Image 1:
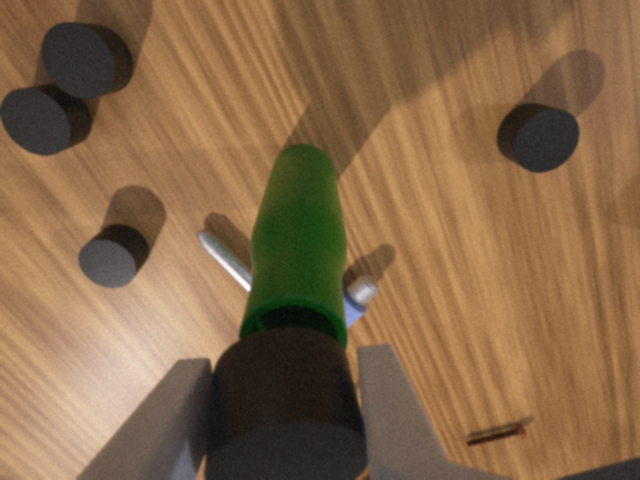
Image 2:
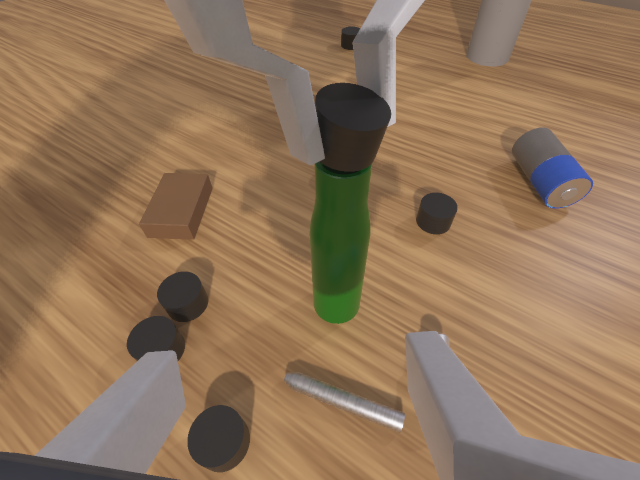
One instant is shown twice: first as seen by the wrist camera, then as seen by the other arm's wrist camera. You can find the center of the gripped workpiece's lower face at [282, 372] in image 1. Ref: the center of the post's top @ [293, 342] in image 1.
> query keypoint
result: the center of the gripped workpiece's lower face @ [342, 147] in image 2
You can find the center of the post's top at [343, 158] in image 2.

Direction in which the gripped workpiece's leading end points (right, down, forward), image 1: [-0.14, -0.57, 0.81]

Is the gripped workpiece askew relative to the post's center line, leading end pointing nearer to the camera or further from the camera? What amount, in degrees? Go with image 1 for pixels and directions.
Nearer, 8 degrees
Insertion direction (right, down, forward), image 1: [-0.01, -0.45, 0.90]
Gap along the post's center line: 7.2 mm
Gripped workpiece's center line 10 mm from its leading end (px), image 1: [286, 421]
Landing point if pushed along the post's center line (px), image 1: [284, 347]

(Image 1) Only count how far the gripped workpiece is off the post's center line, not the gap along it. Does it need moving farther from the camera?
No.

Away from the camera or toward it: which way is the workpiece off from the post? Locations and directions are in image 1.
away
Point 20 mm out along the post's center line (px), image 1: [288, 424]
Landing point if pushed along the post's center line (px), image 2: [341, 162]
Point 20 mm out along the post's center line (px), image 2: [345, 113]

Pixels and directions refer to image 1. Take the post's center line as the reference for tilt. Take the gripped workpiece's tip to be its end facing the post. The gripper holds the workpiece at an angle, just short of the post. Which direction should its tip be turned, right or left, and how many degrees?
Right, 8 degrees

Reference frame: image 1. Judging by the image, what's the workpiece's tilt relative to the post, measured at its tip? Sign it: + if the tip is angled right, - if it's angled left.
-8°
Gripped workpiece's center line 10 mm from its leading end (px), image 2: [348, 125]

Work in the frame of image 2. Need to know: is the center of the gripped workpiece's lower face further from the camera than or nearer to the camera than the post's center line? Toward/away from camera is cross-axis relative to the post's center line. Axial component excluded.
Nearer
